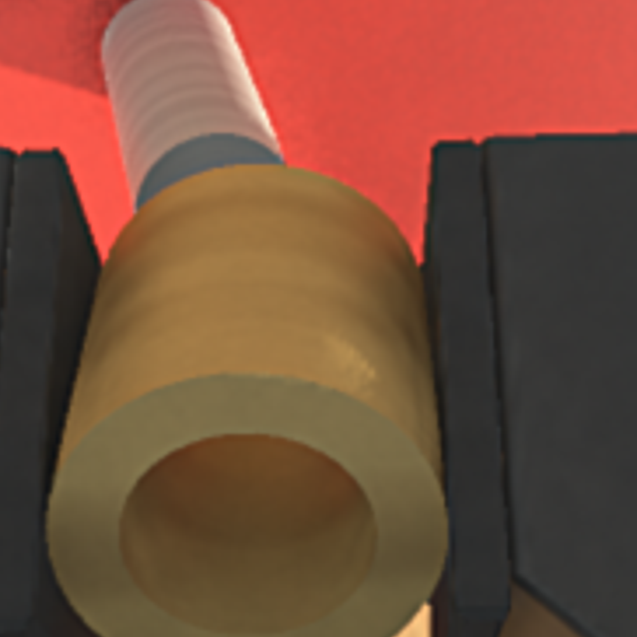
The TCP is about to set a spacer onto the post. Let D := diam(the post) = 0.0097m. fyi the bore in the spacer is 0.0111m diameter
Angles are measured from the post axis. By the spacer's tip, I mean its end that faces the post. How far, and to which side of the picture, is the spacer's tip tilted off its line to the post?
12° to the right
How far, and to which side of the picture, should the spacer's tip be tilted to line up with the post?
12° to the left
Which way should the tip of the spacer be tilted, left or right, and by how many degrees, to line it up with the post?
Left, 12 degrees
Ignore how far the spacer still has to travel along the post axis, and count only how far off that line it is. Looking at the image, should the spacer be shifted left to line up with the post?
Yes
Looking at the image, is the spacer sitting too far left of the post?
No
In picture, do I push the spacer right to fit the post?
No
